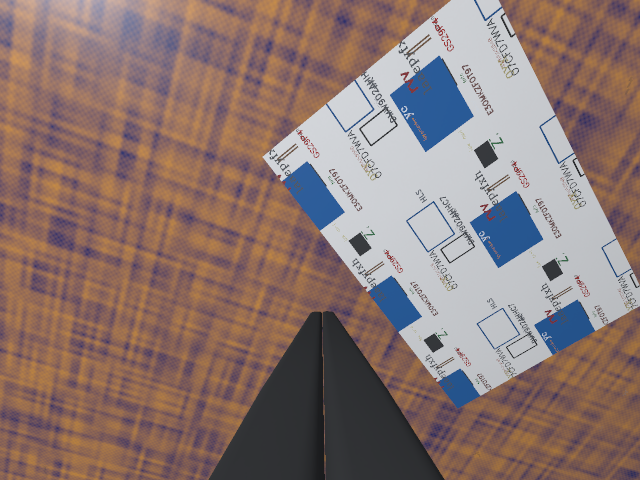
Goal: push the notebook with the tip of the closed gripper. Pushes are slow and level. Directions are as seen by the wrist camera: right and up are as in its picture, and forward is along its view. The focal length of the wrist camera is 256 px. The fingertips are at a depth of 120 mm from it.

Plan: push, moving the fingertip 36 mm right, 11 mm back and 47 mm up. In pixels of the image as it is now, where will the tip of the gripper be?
[407, 213]

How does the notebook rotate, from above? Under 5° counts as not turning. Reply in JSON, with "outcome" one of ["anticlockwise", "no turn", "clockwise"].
{"outcome": "clockwise"}
